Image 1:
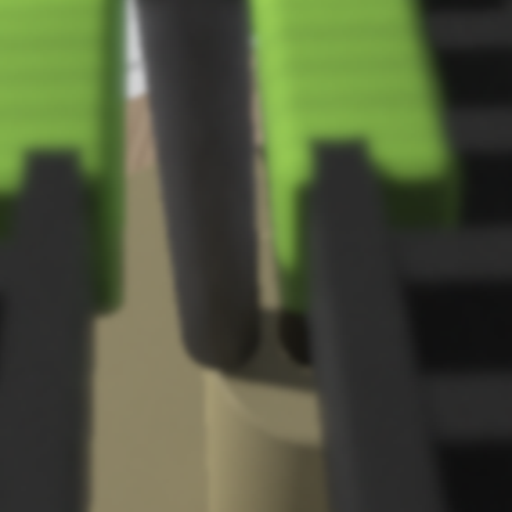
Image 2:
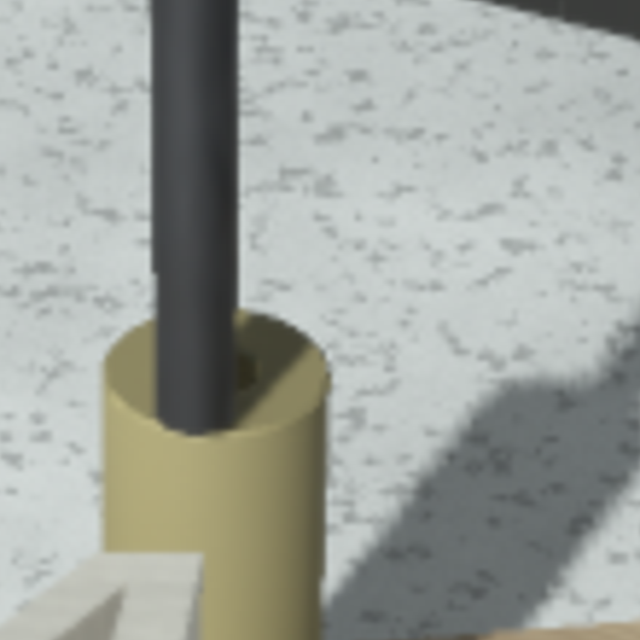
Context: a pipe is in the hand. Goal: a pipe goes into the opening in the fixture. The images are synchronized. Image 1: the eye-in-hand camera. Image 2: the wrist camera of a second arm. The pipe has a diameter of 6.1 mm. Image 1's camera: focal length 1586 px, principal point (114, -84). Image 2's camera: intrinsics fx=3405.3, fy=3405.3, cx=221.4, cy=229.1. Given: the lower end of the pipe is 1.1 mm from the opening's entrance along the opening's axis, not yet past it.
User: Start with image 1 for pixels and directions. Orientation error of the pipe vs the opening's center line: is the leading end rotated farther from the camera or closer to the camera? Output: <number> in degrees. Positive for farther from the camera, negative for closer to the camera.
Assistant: 0

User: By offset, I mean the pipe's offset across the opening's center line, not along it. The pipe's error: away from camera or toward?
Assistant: Toward the camera.

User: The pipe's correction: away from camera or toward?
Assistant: Away from the camera.

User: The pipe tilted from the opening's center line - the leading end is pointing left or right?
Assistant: Right

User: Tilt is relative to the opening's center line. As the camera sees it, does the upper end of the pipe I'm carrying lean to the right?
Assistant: No
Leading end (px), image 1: (221, 332)
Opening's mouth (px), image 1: (319, 328)
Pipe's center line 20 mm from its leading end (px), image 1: (210, 211)
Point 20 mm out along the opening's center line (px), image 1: (332, 207)
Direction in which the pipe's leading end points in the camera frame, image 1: [0.09, 0.60, 0.80]
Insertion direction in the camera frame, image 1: [0.06, 0.60, 0.80]
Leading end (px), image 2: (195, 410)
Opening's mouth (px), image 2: (215, 367)
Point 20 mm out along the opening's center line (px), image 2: (217, 139)
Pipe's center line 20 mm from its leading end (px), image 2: (194, 182)
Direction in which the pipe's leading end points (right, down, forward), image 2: [0.00, 0.83, 0.56]
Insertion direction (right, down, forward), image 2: [-0.01, 0.85, 0.53]
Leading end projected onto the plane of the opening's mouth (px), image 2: (195, 423)
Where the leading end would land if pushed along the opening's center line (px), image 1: (221, 338)
